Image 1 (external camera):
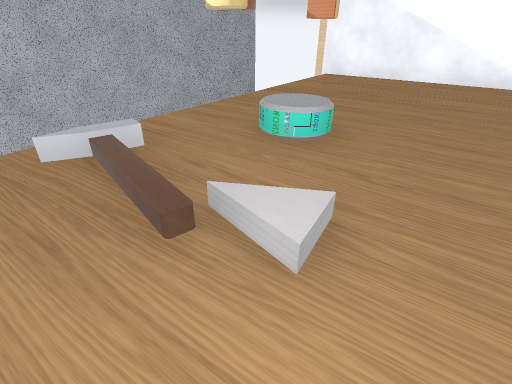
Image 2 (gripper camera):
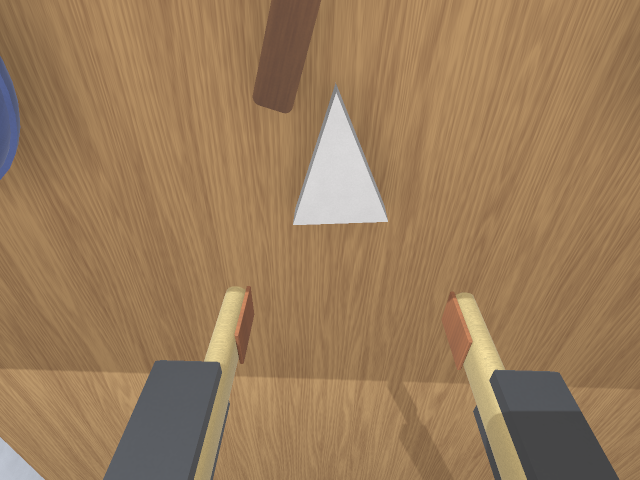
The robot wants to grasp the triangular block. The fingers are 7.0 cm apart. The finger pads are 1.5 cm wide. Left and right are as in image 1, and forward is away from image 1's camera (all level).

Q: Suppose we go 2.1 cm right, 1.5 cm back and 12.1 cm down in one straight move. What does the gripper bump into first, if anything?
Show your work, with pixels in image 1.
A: Path of the gripper's tip: (286, 15) to (311, 258)
Height above the table: 10.9 cm to -1.2 cm
After 11.2 cm, a finger hits the table at (322, 208).
Answer: The table
